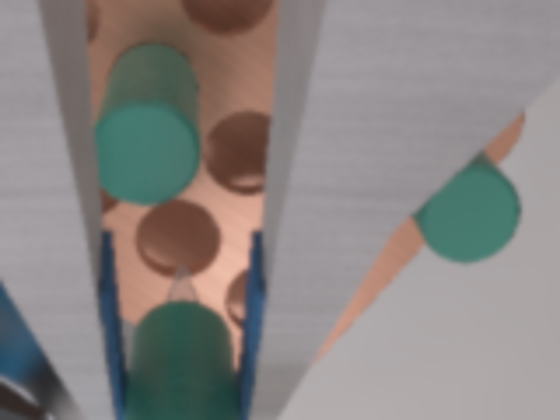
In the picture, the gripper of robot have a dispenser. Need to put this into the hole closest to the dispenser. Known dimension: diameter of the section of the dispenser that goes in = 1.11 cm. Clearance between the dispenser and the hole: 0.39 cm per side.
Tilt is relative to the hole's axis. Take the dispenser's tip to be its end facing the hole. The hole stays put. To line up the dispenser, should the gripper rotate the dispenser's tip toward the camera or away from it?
Rotate the tip 2° away from the camera.
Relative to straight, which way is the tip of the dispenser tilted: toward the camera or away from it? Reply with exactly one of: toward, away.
toward
